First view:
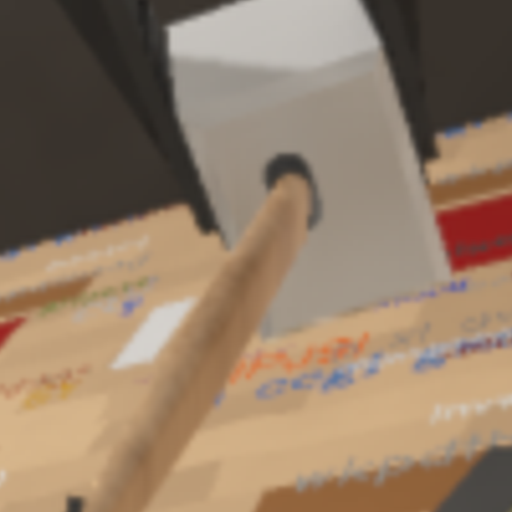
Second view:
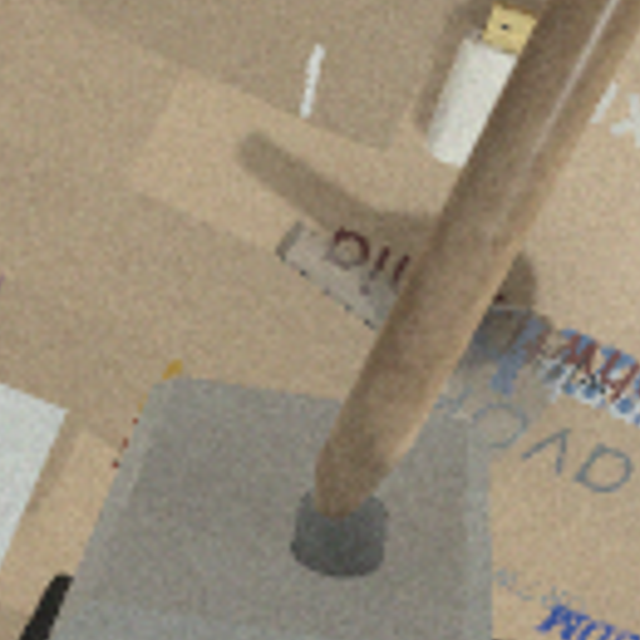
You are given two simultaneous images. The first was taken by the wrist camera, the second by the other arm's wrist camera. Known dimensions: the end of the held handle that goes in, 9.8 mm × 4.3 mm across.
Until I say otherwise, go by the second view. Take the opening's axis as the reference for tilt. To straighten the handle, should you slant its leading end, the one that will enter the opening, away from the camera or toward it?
toward

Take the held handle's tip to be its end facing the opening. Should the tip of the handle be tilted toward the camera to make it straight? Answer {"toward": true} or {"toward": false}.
{"toward": true}

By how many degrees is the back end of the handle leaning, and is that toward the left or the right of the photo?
15°, toward the right.

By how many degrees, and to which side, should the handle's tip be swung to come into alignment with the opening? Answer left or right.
15 degrees, right

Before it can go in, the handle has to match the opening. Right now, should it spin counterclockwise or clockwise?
counterclockwise

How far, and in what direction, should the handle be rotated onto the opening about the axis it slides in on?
20 degrees counterclockwise
